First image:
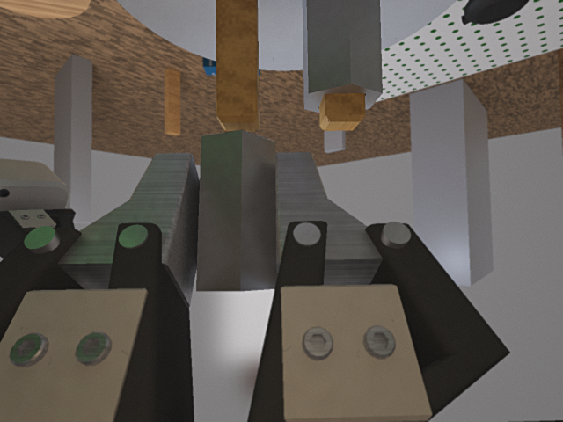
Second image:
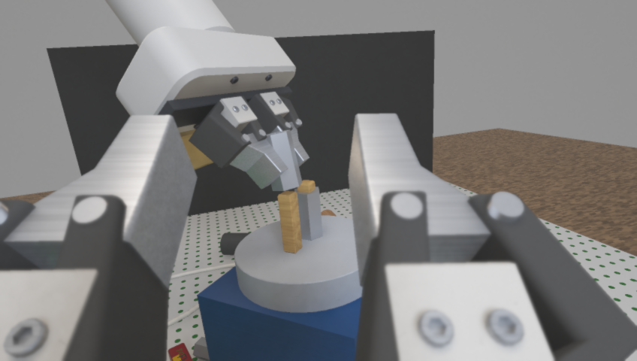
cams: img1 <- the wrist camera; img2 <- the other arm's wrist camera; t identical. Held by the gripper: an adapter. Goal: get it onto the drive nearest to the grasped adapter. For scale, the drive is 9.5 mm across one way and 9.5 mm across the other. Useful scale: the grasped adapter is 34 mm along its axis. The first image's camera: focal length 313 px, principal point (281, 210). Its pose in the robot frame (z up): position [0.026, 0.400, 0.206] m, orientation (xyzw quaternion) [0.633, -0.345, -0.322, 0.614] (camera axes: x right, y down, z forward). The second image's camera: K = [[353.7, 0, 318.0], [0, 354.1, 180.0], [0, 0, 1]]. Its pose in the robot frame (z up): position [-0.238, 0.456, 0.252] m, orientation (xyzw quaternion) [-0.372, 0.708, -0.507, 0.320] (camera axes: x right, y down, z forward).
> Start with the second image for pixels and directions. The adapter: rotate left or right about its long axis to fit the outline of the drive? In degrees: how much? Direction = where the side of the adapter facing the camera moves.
12 degrees right
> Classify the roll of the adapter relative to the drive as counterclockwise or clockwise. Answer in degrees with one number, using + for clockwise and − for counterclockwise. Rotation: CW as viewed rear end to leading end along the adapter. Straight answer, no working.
12
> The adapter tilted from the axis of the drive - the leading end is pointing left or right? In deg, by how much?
7 degrees right
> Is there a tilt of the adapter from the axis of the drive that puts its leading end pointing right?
yes
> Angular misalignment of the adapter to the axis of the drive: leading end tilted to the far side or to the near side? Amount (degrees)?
5 degrees to the near side
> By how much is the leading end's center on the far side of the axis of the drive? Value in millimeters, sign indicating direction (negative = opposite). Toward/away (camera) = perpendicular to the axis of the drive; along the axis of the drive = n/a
-1.2
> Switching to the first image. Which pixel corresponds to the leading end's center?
(237, 146)
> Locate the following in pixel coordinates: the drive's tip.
(239, 127)
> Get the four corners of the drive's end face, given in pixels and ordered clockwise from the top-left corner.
(220, 122), (254, 121), (256, 131), (225, 132)
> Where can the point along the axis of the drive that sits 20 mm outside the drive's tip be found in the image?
(240, 209)
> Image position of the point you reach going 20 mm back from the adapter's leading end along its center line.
(236, 226)
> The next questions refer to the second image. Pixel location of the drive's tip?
(287, 193)
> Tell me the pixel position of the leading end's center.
(287, 186)
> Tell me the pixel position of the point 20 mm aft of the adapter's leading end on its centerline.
(280, 156)
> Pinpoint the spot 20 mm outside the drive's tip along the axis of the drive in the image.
(283, 162)
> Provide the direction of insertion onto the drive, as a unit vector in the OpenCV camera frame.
[0.08, 0.96, 0.28]
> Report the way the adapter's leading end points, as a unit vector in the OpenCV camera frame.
[0.21, 0.95, 0.21]
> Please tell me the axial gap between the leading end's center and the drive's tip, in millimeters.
4.3
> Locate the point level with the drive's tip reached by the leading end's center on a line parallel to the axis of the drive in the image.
(288, 193)
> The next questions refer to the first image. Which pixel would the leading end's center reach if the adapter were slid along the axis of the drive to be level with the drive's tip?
(237, 128)
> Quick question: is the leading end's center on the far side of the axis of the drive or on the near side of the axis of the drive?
far side
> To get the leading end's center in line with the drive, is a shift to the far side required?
no
